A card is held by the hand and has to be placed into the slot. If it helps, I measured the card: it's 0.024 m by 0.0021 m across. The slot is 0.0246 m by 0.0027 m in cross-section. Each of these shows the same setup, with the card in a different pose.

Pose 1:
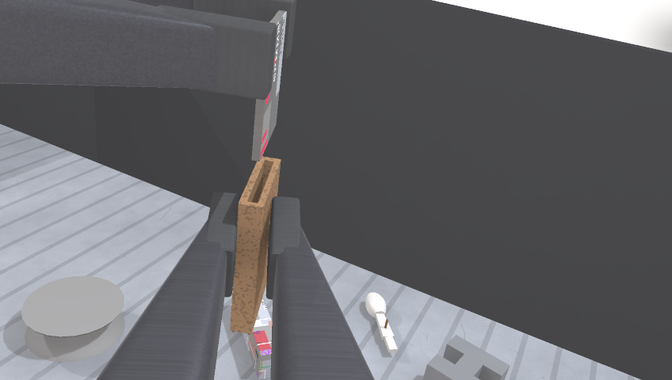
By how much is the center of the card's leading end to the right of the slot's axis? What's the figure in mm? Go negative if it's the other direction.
0
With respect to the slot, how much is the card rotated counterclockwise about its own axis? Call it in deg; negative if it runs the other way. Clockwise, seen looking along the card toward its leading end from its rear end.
0
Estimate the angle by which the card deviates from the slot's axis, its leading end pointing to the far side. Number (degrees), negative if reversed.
0
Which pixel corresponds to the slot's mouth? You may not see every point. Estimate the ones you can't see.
(261, 179)

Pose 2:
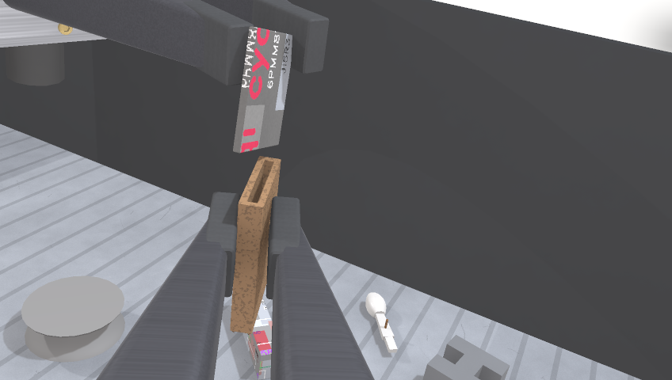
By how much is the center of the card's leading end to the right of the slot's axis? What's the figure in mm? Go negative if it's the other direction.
-2
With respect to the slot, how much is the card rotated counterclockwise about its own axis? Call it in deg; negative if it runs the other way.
-17
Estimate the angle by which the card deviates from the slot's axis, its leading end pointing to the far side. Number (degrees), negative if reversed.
-16
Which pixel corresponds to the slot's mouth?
(261, 179)
